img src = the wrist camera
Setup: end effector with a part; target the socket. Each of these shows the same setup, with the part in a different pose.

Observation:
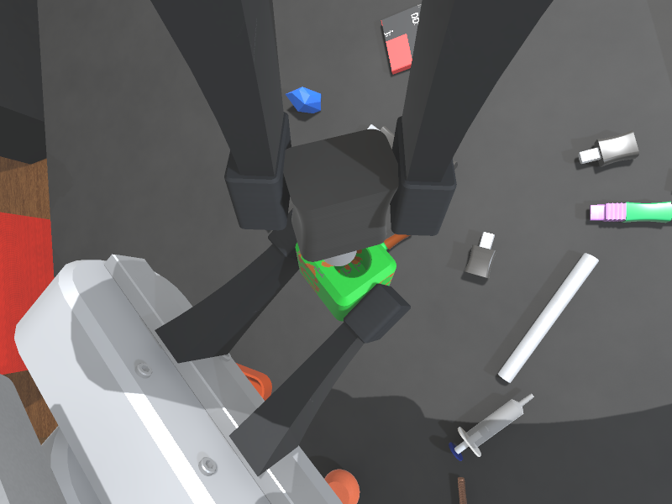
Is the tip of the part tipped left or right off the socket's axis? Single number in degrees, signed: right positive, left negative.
0
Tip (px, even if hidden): (338, 249)
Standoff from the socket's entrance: 7.9 mm

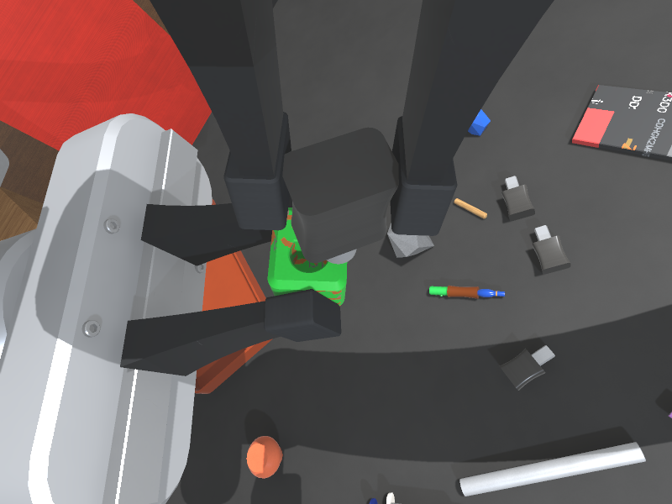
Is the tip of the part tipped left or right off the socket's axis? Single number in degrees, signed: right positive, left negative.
0
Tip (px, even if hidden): (338, 247)
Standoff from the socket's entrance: 2.1 mm

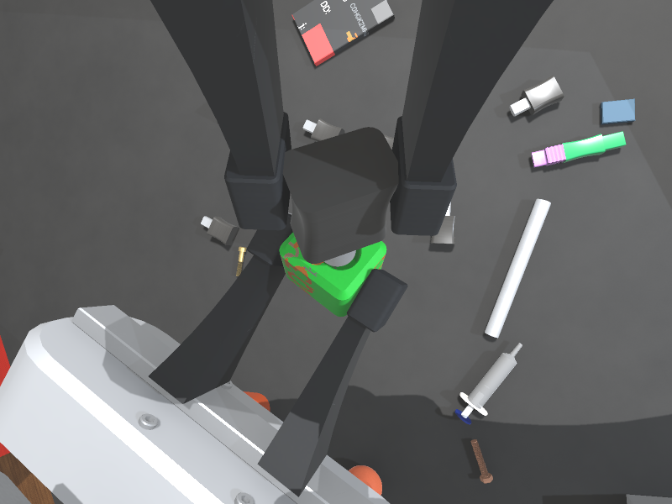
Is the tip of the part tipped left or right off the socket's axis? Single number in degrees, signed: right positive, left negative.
0
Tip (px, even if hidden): (337, 249)
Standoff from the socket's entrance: 3.0 mm

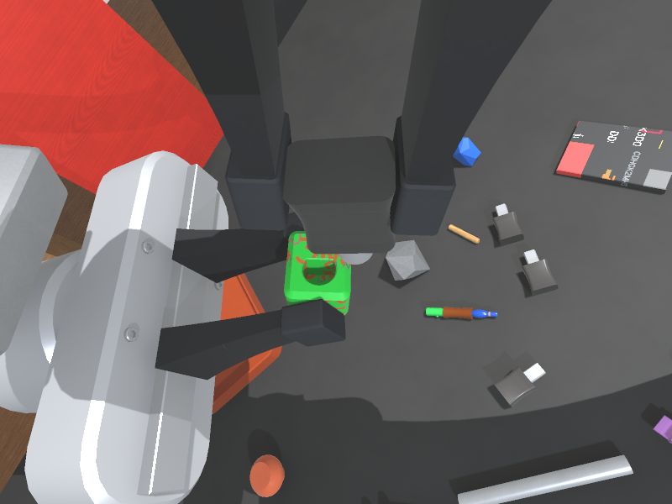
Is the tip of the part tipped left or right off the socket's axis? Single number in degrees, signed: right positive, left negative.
8
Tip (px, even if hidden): (355, 247)
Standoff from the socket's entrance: 24.2 mm
